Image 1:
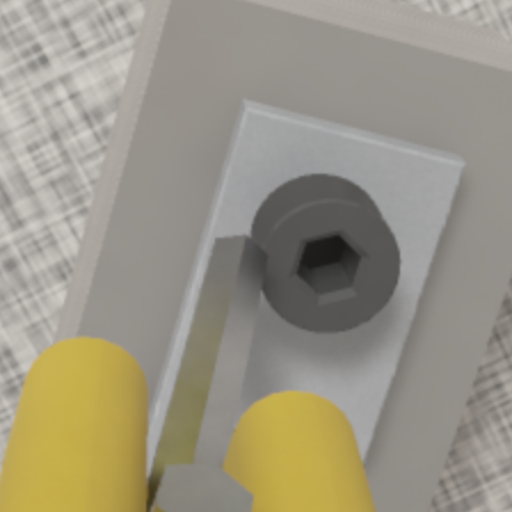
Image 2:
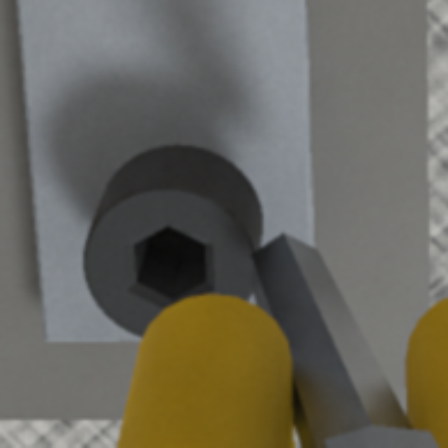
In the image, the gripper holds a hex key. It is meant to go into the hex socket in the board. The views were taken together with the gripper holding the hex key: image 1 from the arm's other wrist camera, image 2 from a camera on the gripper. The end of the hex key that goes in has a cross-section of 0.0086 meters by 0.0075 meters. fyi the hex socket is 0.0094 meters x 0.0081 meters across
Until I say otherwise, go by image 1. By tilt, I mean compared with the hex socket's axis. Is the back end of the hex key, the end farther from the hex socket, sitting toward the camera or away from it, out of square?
Away from it
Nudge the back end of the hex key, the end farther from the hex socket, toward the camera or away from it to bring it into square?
Toward the camera
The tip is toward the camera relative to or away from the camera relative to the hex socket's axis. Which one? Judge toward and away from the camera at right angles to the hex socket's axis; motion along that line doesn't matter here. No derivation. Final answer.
toward
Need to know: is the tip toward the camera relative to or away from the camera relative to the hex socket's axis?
toward
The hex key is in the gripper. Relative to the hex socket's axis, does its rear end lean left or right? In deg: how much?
16 degrees left
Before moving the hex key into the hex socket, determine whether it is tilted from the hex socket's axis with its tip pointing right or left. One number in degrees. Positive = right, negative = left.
16
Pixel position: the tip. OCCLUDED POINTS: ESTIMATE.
[238, 257]
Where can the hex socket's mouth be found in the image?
[329, 267]
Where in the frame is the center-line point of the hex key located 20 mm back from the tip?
[216, 348]
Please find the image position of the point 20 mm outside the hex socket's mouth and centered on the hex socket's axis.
[356, 330]
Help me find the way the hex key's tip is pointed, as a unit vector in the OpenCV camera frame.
[0.20, -0.40, 0.89]
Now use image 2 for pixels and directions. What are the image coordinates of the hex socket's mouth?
[169, 267]
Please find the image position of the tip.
[284, 270]
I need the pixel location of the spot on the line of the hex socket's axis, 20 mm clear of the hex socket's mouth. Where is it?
[144, 363]
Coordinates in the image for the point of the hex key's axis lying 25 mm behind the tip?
[310, 332]
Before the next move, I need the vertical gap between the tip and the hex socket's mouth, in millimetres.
2.5
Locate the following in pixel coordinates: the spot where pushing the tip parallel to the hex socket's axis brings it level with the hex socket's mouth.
[285, 259]
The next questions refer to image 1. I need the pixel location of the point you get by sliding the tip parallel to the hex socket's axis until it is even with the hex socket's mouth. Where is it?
[236, 250]
